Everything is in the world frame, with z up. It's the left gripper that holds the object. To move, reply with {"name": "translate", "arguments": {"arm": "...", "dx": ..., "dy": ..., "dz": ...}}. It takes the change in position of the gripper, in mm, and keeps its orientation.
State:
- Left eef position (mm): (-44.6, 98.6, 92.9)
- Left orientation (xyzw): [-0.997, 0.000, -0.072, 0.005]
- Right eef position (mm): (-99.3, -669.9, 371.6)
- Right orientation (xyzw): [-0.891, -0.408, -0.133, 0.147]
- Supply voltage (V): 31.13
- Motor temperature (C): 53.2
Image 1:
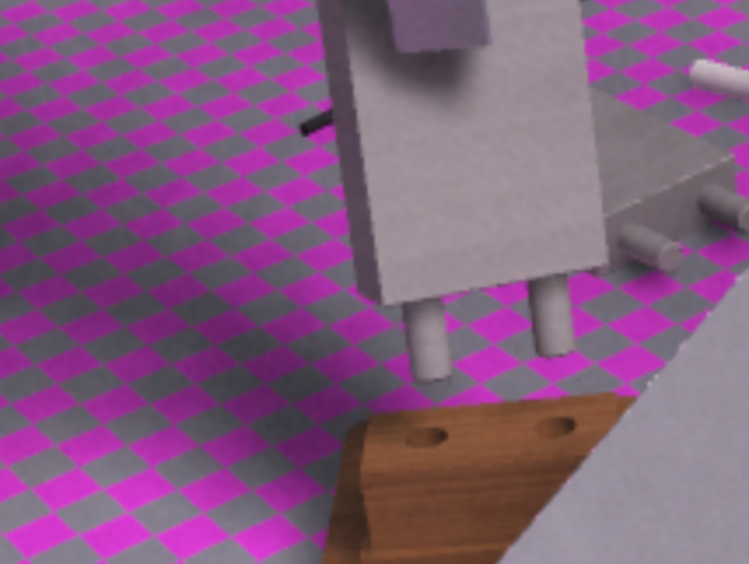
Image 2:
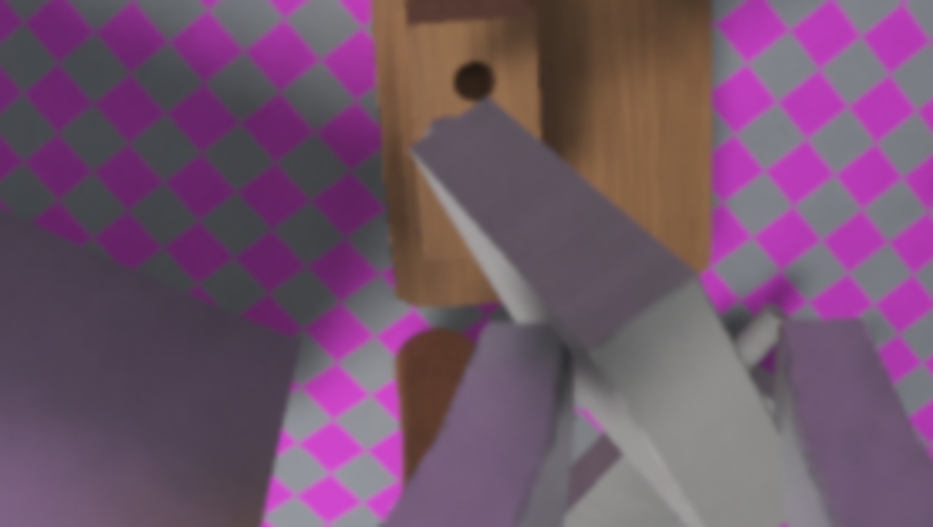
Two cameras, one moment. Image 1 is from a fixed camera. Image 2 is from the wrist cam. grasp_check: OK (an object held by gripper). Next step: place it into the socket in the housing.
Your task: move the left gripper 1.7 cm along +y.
{"name": "translate", "arguments": {"arm": "left", "dx": 0.0, "dy": 17.0, "dz": 0.0}}
